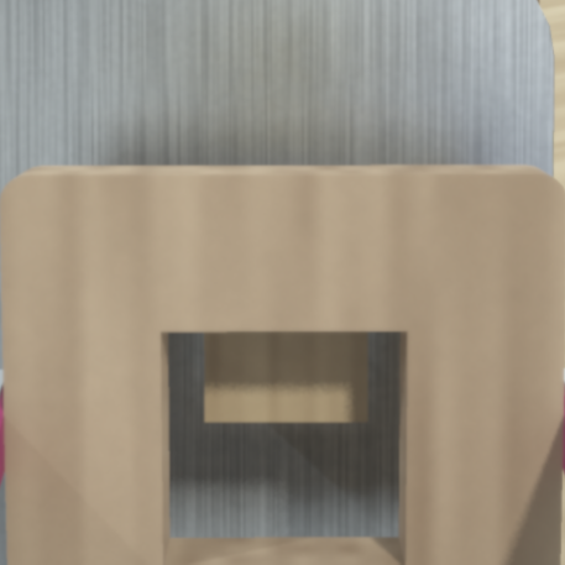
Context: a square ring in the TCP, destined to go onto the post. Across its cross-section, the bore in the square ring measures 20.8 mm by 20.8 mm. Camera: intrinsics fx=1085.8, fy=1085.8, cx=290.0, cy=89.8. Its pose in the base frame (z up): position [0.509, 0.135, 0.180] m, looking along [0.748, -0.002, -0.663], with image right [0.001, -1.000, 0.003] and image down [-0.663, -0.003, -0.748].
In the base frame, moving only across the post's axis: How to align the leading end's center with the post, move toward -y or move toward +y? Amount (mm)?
0 mm

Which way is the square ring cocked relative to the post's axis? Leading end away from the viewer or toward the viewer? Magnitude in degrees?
3° toward

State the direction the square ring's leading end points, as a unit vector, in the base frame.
[0.80, 0.01, -0.60]

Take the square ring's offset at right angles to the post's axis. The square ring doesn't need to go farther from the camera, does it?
No, it doesn't.

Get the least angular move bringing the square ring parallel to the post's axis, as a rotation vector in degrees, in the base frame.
[0, 3, 0]

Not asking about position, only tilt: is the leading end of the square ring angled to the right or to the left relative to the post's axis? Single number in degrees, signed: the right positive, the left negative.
0

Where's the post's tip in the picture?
(285, 341)

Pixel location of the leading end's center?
(284, 426)

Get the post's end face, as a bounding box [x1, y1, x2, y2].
[204, 259, 367, 422]

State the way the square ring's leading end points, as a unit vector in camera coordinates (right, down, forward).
[-0.01, -0.08, 1.00]

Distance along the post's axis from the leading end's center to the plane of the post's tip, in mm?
Hard to tell from nearly end-on: about 0 to 9 mm. A side view would help.

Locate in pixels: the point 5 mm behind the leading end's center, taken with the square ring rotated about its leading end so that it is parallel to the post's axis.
(284, 445)

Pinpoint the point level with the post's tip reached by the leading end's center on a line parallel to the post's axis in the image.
(284, 412)

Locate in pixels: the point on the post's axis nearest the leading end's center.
(286, 352)

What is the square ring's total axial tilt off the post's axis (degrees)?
3
